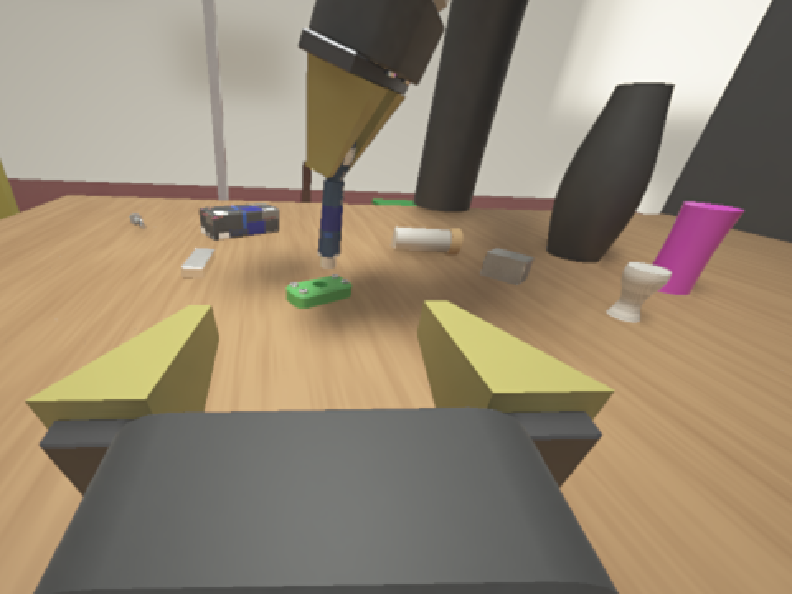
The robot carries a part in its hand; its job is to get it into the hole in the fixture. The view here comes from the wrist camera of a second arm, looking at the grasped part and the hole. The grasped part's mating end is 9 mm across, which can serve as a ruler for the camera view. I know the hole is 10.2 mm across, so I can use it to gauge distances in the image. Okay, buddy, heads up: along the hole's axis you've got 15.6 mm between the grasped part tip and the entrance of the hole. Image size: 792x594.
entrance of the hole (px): x=320, y=284
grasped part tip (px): x=328, y=266
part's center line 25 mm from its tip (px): x=331, y=225
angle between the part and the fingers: 20°
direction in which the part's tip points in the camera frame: [-0.05, 0.87, 0.50]
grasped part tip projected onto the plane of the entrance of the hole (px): x=326, y=290
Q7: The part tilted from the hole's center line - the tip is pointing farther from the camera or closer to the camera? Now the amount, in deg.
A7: 0°
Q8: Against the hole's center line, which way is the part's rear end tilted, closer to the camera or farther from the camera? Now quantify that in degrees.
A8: 0°
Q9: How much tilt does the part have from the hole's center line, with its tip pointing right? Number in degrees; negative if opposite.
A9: 0
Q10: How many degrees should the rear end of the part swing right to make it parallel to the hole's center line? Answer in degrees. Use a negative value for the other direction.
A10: 0
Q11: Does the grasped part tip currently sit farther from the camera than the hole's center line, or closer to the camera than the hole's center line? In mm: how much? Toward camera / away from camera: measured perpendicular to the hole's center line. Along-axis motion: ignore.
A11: Unclear from this view: somewhere between 16.0 mm closer and 4.0 mm closer. I'd look again from closer, or from another side.
